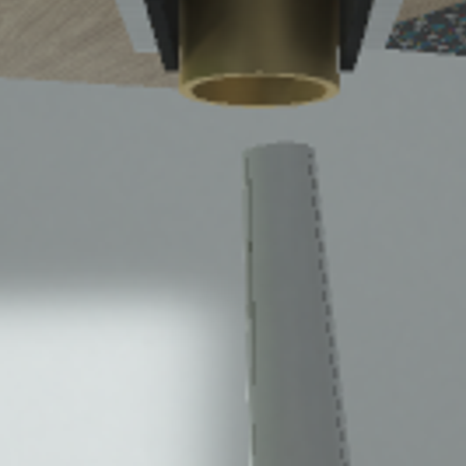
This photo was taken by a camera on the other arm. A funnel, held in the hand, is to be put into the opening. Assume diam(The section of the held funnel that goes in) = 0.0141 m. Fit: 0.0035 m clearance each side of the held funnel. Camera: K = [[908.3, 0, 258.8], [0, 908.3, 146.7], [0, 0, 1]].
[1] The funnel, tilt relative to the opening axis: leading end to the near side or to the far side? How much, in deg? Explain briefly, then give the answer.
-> If it were straight, the funnel would be seen about 81° from end-on
It's seen about 74° from end-on
Its rear end leans 81 - 74 = 7° to the near side, so its leading end points to the far side
Answer: far side, 7°
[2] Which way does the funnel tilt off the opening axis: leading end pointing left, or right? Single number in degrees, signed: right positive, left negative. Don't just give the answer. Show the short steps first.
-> Leading end at (278, 153)
30 mm back along its center line: (292, 352)
If it were straight, that would be at (279, 352)
The difference has a component of 12.5 px right
At about 6.82 px/mm, that's 12.5 / 6.82 = 1.8 mm
Its rear end leans asin(1.8 / 30) = 3° that way, so its leading end points left
Answer: -3
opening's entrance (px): (259, 91)
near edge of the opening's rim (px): (258, 75)
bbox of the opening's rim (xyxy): [190, 75, 327, 105]
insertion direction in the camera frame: [0.00, -0.99, 0.16]
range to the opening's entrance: 13.9 cm
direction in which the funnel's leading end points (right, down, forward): [-0.06, -0.96, 0.29]
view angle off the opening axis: 77°
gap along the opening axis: 9.2 mm
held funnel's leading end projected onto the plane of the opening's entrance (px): (278, 95)
